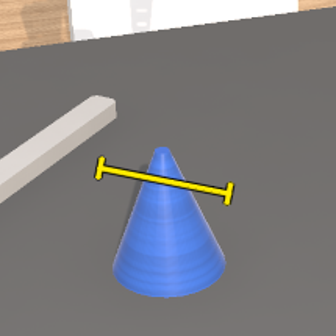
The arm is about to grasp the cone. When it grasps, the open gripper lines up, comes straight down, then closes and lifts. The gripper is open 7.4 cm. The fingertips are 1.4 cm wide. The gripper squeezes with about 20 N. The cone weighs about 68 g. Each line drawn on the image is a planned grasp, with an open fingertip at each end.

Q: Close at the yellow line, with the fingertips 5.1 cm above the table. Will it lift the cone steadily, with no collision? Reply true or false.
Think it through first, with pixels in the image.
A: Open fingertips: [100, 168] and [228, 193]
Way in: clear.
The fingers overlap it by 1.8 cm from their tips.
Width at the pads: 2.0 cm
Once gripped, the pads press on it about 20° from head-on.
Weight: about 68 g
Center of mass: [167, 233], 0.0 cm horizontally from the middle of where it's gripped
The pads can hold that.
Answer: true
